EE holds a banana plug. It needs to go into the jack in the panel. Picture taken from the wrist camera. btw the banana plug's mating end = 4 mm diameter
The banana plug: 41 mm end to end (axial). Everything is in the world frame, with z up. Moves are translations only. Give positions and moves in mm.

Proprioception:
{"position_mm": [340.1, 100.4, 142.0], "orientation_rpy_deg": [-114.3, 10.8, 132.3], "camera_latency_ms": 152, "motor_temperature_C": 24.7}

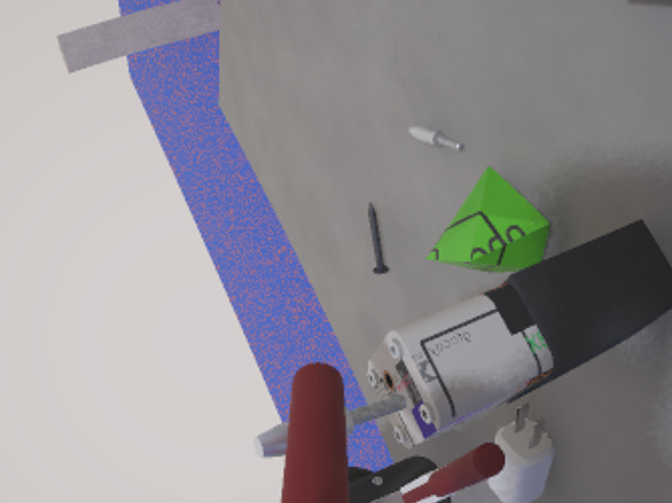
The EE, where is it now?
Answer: [340.1, 100.4, 142.0]
